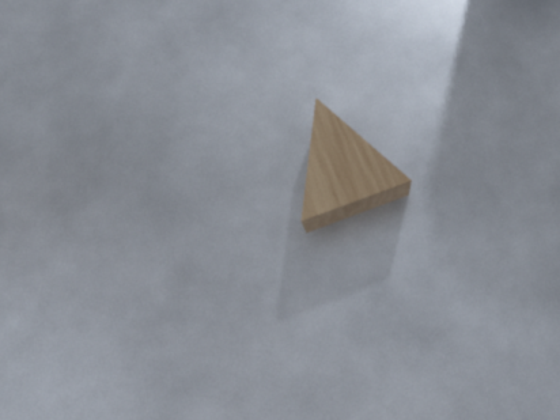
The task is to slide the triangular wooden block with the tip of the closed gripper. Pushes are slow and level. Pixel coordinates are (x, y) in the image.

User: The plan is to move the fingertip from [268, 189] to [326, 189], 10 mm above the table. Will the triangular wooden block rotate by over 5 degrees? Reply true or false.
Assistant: true
